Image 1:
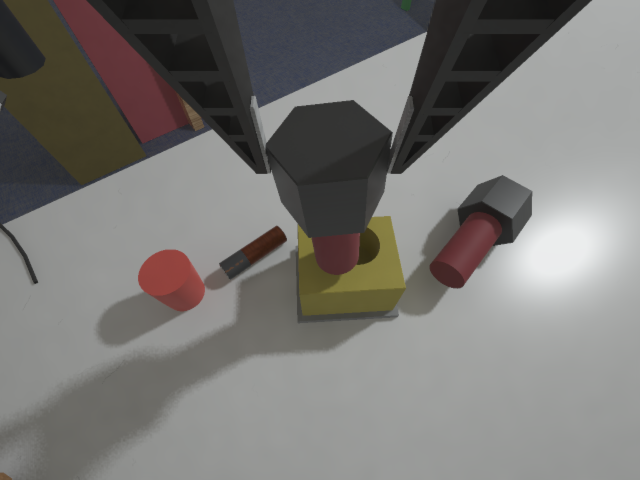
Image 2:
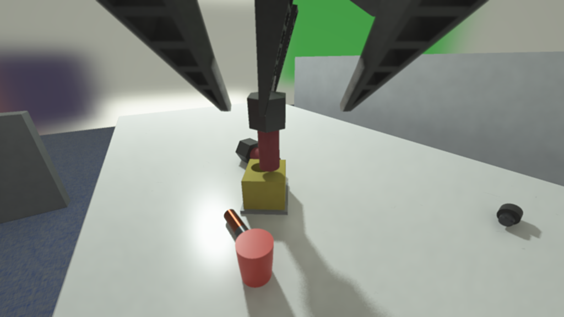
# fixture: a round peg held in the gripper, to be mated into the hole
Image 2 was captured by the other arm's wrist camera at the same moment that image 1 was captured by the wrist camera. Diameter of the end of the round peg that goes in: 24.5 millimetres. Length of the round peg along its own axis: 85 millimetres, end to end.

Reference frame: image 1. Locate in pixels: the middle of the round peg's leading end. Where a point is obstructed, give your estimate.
x=336, y=255

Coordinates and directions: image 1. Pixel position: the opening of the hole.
x=356, y=244

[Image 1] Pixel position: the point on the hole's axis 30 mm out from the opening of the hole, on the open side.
x=362, y=215

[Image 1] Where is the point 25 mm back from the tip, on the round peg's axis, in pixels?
x=335, y=231

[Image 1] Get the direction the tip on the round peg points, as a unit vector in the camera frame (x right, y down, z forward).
[0.08, 0.50, 0.86]

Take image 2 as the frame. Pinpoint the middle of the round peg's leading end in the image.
x=269, y=166

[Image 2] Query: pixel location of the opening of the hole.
x=262, y=167

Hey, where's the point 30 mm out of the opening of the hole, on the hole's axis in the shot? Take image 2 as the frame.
x=261, y=145

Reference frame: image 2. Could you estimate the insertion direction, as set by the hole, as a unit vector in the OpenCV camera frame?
[0.00, 0.91, 0.41]

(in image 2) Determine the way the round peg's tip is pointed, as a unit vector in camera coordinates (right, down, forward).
[0.01, 0.88, 0.48]

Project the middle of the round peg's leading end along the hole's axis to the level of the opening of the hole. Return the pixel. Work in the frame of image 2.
x=269, y=172

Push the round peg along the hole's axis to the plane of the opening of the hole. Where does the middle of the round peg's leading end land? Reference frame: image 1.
x=336, y=261

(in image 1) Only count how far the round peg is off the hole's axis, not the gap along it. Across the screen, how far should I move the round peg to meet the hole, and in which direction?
10.5 mm to the right

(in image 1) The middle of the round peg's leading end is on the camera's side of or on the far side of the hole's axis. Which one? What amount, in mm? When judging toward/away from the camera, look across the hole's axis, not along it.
Camera's side, 14.0 mm

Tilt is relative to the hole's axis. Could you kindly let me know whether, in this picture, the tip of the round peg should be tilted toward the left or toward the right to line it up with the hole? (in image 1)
The tip should be tilted toward the left.

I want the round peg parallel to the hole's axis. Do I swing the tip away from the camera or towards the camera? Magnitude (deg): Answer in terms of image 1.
Towards, 1.0°

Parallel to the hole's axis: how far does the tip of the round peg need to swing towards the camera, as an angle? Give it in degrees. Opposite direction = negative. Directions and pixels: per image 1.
1.0

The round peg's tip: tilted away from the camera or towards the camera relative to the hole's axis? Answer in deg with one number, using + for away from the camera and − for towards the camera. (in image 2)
4.7
